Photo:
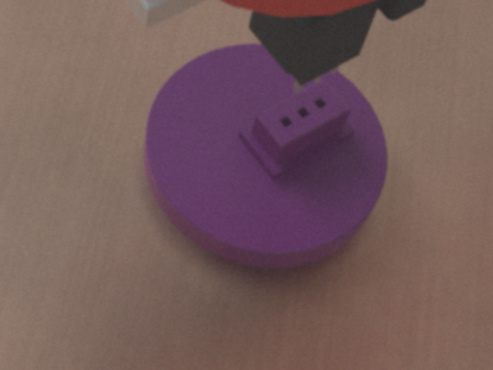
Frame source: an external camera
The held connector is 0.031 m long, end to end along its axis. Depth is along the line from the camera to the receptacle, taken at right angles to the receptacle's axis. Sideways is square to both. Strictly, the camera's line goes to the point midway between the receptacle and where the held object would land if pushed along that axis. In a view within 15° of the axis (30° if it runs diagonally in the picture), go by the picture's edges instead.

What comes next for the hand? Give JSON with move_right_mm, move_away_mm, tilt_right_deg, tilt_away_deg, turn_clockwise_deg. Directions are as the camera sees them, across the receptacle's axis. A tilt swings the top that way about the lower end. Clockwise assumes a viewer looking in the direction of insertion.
{"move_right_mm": -0.1, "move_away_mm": -0.1, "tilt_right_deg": 0, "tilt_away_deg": 0, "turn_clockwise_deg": 0}
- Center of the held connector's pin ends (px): (315, 80)
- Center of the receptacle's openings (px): (303, 112)
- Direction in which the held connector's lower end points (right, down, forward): [-0.02, 0.57, 0.82]
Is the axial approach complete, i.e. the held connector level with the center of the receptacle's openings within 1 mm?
No
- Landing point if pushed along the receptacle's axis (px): (304, 111)
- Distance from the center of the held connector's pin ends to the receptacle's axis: 0 mm
